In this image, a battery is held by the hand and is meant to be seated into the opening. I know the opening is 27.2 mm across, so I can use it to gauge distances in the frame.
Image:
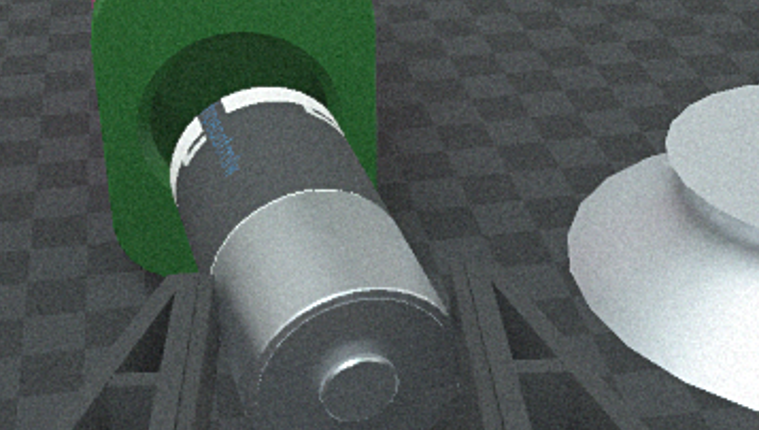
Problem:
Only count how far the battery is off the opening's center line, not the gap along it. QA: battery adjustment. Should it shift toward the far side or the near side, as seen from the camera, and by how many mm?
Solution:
Near side, 1.4 mm
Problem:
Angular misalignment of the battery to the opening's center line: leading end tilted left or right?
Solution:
Left
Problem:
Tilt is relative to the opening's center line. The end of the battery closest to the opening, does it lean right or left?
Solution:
It leans left.
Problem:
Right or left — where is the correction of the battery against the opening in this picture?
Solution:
Left
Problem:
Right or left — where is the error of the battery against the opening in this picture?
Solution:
Right
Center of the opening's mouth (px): (240, 125)
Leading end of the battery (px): (258, 165)
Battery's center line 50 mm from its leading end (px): (357, 384)
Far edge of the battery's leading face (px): (265, 239)
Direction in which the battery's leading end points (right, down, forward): [-0.25, -0.46, 0.85]
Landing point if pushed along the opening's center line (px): (254, 131)
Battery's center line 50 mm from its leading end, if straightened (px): (285, 394)
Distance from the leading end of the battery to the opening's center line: 2.4 mm
